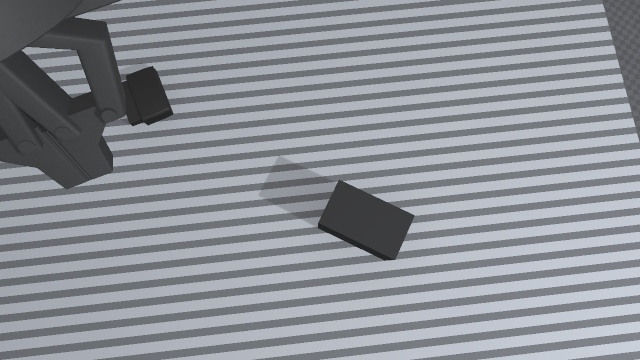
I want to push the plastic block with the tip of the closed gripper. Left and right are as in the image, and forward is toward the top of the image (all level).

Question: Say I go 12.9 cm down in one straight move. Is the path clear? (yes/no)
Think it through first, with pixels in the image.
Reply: Path of the gripper's tip: [90, 171] to [191, 212]
Height above the table: 14.5 cm to 1.6 cm
Nothing is in the way.
Answer: yes
